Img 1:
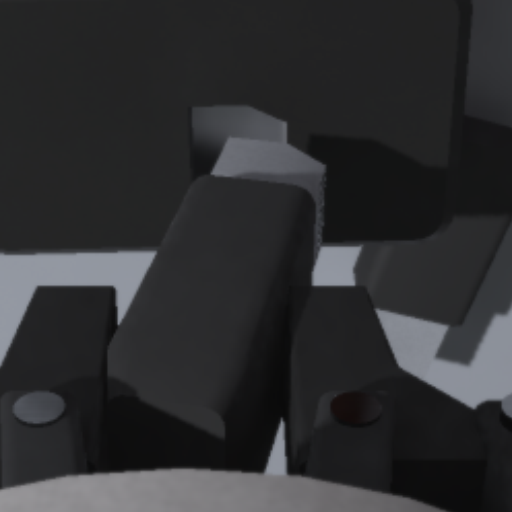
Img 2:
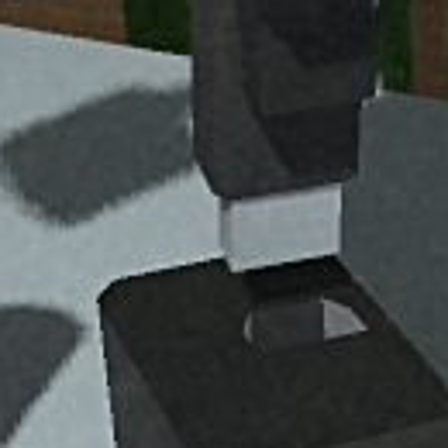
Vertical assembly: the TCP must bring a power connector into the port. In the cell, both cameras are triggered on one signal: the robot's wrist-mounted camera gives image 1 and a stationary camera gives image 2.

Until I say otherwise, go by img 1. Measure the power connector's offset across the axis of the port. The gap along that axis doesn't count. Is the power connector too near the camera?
Yes
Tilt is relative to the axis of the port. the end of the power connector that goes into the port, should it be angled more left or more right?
left
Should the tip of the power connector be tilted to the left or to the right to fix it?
The tip should be tilted to the left.
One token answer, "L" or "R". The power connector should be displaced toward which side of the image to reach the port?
L
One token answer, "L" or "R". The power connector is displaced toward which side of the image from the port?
R
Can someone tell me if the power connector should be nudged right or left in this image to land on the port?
It should be nudged left.
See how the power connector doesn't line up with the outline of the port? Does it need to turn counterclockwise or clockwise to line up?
counterclockwise
